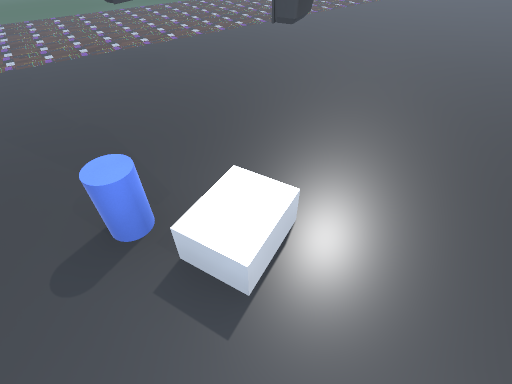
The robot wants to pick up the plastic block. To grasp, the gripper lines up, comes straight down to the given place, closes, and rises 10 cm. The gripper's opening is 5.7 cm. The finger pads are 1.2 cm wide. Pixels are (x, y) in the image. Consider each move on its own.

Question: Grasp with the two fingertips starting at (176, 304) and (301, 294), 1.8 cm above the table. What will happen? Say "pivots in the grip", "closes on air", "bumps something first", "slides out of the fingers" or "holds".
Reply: closes on air

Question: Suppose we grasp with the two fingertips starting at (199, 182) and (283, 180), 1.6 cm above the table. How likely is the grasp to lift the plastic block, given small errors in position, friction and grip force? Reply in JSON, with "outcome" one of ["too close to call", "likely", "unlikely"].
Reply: {"outcome": "unlikely"}

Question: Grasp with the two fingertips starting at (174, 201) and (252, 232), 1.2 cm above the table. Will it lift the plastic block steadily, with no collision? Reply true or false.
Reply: false

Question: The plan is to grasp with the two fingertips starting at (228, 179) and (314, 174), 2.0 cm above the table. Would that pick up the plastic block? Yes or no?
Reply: No

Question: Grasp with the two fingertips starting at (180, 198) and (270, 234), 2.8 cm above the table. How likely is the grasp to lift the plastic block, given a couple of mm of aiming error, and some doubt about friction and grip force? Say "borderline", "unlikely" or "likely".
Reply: borderline

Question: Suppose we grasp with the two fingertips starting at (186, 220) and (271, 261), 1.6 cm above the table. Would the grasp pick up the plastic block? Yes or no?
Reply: Yes

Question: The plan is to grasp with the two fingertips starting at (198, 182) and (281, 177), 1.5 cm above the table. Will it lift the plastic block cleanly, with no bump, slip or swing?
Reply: No

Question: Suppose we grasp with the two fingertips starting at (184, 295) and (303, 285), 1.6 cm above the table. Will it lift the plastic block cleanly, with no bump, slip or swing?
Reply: No

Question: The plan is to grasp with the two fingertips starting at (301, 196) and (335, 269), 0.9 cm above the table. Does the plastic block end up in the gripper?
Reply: No.
